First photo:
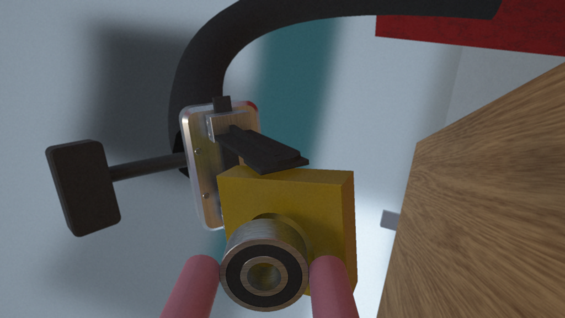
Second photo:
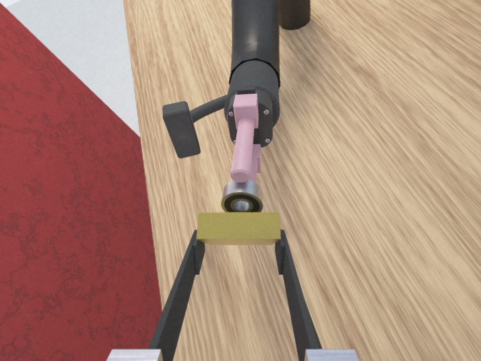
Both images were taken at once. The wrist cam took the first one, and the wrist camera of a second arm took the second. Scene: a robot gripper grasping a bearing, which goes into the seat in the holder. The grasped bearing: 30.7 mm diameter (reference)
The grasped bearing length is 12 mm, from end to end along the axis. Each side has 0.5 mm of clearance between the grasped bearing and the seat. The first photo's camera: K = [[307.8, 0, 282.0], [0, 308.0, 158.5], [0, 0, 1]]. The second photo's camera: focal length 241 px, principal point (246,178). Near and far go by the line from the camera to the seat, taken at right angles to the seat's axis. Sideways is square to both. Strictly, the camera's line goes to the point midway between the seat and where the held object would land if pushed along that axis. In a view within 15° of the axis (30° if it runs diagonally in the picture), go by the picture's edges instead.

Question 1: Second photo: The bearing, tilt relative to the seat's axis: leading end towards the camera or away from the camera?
towards
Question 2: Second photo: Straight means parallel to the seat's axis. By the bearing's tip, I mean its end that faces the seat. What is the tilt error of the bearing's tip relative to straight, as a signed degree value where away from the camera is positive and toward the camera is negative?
-25.2°
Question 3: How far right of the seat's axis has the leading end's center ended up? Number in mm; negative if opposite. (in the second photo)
-3.4
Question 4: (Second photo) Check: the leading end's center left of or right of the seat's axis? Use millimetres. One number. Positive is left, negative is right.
+3.4
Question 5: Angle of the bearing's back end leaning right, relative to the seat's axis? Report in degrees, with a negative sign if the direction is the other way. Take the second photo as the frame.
+4.0
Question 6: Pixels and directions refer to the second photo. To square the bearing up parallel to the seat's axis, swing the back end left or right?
left
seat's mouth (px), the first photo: (278,248)
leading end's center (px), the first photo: (266,254)
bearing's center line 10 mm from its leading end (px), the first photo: (264,272)
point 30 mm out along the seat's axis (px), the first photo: (236,296)
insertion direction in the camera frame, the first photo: [0.44, -0.27, 0.85]
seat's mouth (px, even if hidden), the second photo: (246,219)
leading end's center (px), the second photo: (241,205)
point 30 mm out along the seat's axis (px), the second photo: (246,179)
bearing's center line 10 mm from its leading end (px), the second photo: (242,195)
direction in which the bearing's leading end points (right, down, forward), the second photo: [-0.07, 0.71, -0.70]
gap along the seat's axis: 9.9 mm
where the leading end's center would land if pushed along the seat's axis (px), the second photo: (241,219)
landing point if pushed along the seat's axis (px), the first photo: (278,241)
